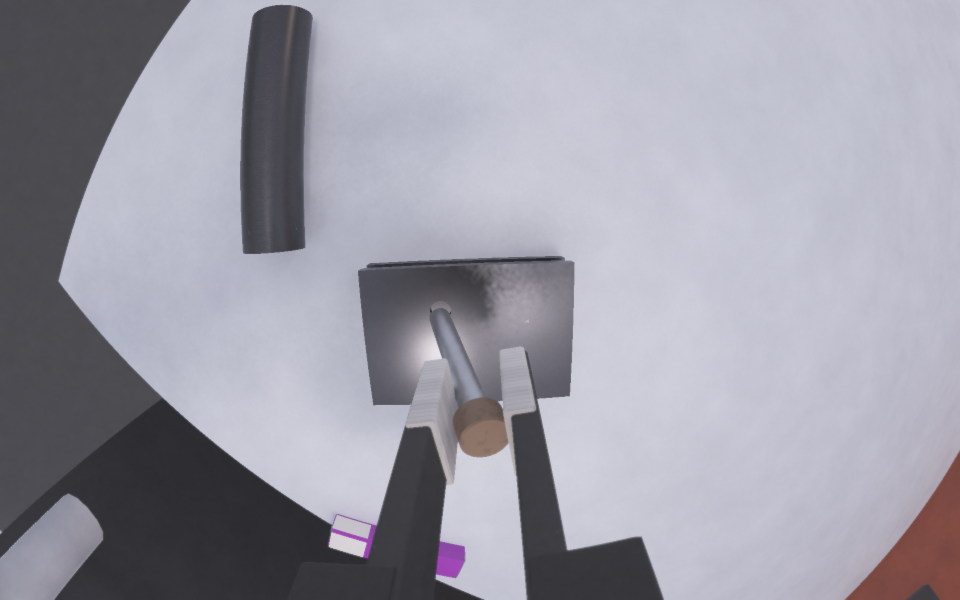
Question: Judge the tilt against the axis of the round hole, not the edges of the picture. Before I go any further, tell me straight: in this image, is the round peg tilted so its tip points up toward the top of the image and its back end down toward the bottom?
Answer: Yes
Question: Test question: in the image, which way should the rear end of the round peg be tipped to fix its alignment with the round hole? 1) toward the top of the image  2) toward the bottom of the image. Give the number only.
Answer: 1
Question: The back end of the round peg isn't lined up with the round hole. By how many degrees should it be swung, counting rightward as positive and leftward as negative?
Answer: -12.0°
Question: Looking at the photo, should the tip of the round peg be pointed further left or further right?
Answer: It should be pointed further right.
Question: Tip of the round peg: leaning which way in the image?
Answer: Left
